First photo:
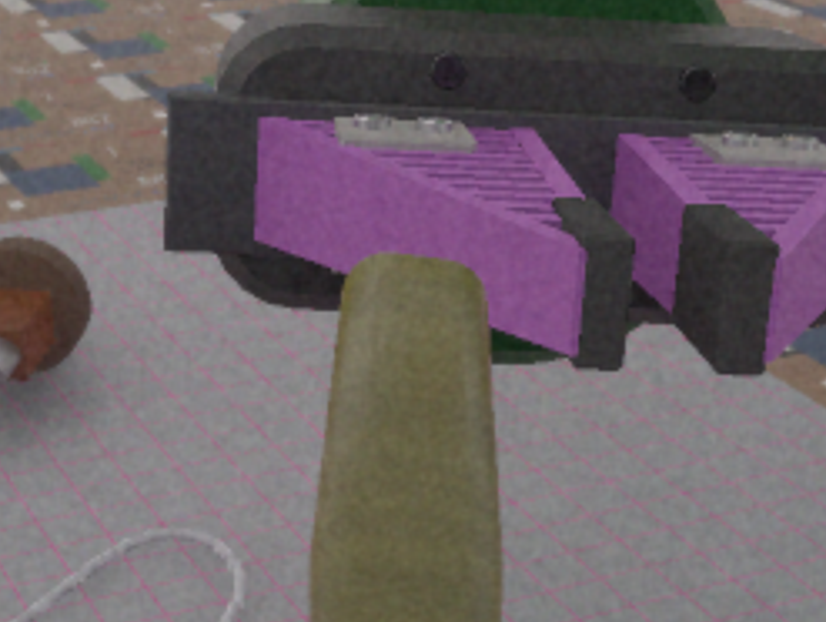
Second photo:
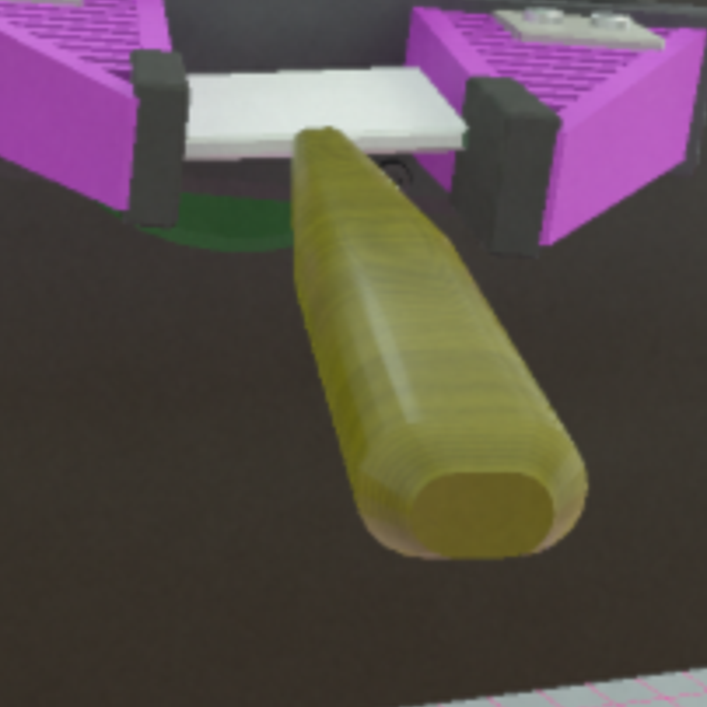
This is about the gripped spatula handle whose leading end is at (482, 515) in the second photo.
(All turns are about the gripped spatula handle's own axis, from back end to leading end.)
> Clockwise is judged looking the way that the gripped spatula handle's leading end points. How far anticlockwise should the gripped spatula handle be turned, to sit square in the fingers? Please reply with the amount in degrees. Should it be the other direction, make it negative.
7
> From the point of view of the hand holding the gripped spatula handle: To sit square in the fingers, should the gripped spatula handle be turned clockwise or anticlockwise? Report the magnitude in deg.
Anticlockwise, 7 degrees
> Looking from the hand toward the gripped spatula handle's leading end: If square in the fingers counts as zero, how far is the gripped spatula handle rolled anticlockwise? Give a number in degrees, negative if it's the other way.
-7
